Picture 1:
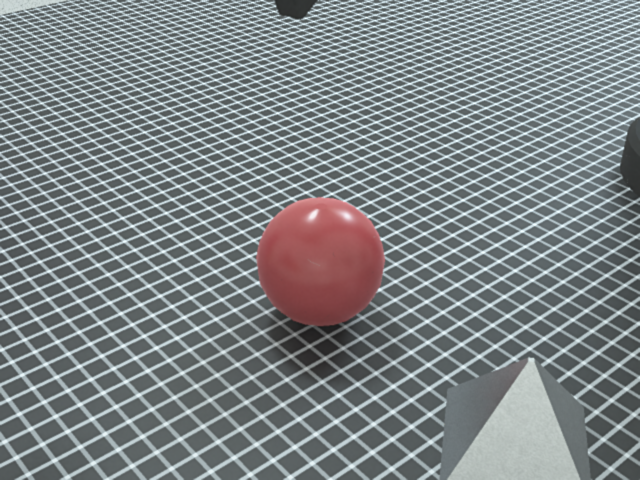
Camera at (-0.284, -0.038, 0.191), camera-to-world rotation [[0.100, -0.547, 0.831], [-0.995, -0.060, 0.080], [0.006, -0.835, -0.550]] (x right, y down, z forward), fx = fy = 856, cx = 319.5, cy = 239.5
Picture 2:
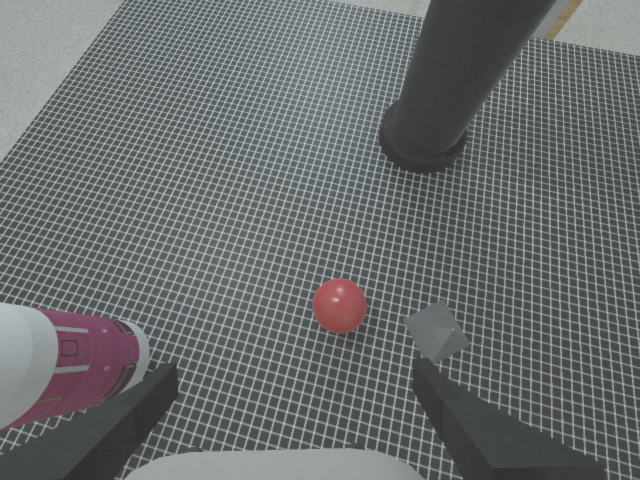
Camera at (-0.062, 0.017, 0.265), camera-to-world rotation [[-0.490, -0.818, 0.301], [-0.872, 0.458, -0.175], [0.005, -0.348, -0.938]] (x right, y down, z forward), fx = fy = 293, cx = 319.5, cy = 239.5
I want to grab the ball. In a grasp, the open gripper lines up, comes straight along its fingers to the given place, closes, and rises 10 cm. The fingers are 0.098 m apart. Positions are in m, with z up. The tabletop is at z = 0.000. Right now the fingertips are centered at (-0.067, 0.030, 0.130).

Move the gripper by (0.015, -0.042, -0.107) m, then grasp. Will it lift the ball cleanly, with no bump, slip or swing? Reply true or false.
true

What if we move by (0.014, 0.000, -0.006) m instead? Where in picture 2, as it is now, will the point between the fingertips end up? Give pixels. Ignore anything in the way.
(282, 345)

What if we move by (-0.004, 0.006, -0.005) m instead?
(287, 391)
